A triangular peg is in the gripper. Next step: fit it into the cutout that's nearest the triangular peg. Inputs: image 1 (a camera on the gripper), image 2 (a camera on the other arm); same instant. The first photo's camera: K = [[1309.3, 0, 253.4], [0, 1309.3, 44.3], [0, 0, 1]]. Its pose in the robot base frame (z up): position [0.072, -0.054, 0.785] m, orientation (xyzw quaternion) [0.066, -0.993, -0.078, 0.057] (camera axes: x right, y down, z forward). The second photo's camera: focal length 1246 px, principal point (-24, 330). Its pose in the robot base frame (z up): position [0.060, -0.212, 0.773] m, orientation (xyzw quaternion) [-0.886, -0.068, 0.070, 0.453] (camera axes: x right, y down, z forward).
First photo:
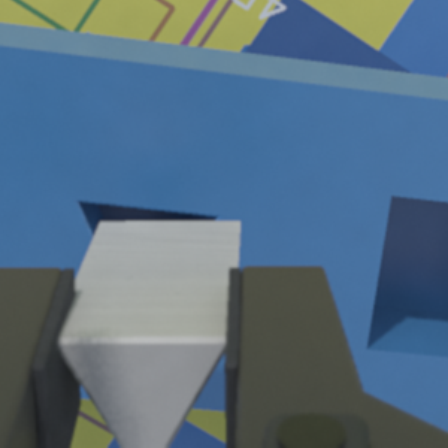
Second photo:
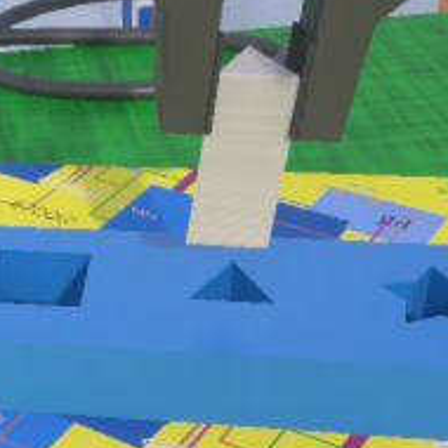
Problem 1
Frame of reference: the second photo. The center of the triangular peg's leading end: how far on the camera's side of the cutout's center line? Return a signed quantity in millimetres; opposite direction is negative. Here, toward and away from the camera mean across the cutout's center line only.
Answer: 4

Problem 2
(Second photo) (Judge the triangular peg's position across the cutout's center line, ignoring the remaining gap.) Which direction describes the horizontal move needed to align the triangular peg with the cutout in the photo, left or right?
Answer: Right

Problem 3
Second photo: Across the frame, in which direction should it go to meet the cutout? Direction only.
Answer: right

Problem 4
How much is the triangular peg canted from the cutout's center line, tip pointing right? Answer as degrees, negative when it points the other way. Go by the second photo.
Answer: -6

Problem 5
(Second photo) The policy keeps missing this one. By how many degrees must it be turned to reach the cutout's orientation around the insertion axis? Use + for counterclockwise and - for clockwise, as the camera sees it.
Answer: -9°
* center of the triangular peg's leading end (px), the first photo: (171, 259)
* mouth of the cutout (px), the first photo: (143, 248)
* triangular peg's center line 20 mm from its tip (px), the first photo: (156, 326)
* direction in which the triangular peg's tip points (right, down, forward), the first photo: [0.00, -0.15, 0.99]
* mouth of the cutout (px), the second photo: (231, 286)
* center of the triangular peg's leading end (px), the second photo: (223, 235)
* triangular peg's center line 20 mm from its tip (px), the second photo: (241, 139)
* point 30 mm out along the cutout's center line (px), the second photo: (241, 148)
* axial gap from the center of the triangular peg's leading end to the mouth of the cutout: 14 mm
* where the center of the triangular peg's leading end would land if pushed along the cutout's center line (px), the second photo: (219, 296)
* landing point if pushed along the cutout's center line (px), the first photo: (166, 220)

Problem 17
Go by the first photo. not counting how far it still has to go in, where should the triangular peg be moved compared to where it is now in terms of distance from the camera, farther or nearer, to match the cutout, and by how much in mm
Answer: farther, 3 mm
